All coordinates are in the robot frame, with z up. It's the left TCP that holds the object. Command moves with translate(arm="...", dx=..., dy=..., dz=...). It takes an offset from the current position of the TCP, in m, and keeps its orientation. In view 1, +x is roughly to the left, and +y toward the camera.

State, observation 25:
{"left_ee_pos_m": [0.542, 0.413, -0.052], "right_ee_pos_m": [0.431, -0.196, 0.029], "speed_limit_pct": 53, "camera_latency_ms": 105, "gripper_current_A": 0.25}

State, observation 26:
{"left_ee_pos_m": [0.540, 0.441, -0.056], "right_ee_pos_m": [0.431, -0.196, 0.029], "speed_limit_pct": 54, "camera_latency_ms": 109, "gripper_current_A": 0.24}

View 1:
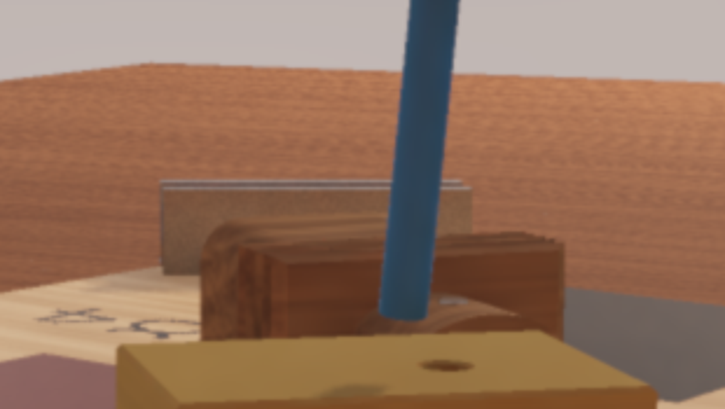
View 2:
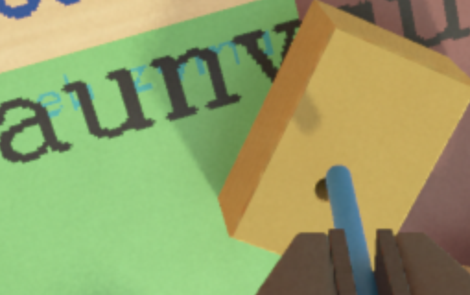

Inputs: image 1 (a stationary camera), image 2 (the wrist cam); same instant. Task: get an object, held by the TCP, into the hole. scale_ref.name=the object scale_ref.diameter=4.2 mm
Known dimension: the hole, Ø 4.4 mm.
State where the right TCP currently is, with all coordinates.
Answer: [0.431, -0.196, 0.029]
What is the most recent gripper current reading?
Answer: 0.24 A
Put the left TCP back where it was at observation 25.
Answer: translate(arm="left", dx=0.002, dy=-0.028, dz=0.004)
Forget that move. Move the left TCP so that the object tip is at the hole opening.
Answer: translate(arm="left", dx=-0.004, dy=-0.002, dz=-0.005)
